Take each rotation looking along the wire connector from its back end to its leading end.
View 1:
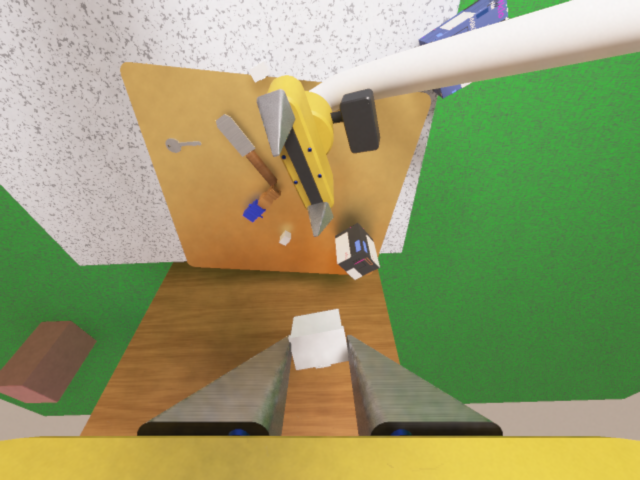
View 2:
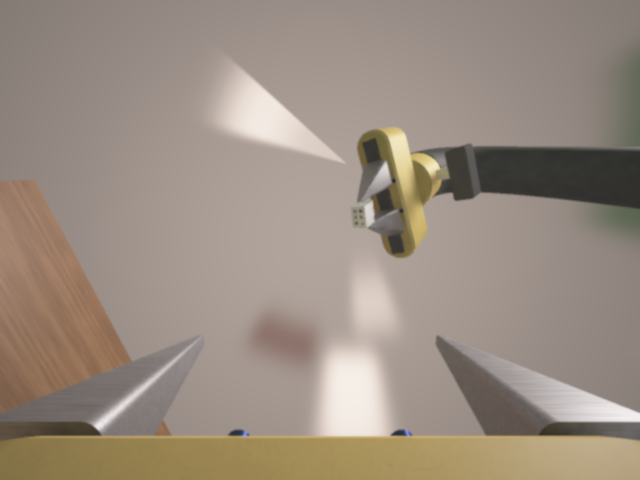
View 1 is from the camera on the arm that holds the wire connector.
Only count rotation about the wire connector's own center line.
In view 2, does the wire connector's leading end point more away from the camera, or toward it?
toward
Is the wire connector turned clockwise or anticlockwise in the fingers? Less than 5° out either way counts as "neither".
anticlockwise
